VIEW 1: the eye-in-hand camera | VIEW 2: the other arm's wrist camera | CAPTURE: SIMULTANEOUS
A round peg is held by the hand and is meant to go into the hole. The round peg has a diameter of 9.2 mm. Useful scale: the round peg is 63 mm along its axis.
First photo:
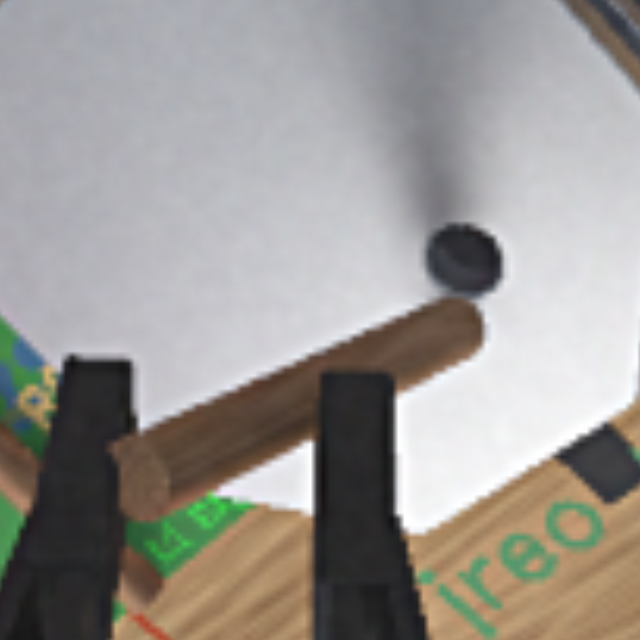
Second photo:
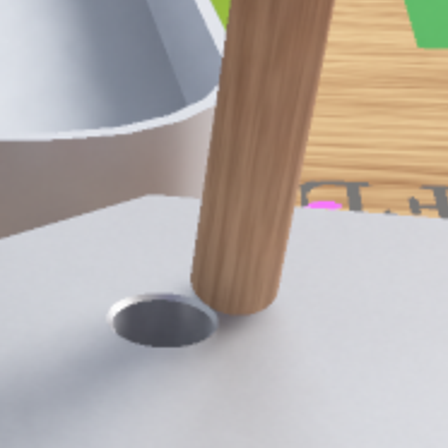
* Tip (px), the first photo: (455, 327)
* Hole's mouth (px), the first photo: (464, 261)
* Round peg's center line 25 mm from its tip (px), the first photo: (349, 378)
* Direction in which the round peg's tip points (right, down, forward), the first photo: [0.59, -0.30, 0.75]
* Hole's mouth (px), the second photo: (162, 319)
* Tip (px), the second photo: (234, 281)
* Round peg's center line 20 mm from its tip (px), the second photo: (258, 143)
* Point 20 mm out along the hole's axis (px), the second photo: (168, 138)
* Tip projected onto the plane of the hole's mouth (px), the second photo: (233, 296)
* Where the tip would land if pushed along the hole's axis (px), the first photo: (458, 321)
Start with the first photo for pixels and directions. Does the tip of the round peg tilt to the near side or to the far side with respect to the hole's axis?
Far side
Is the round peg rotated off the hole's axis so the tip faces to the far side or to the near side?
Far side
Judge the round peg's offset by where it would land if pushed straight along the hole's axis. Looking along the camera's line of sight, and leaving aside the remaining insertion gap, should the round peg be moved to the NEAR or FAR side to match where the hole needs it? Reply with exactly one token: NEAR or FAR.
NEAR
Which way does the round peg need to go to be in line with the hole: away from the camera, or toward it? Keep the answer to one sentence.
It needs to go toward the camera.
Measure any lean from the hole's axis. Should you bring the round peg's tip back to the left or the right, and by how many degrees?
The left, 21°
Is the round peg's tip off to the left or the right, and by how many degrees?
The right, 21°
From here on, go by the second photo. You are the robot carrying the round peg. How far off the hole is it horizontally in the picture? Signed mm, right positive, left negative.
+7.2 mm
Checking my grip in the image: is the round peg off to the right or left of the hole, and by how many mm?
Right, 7.2 mm
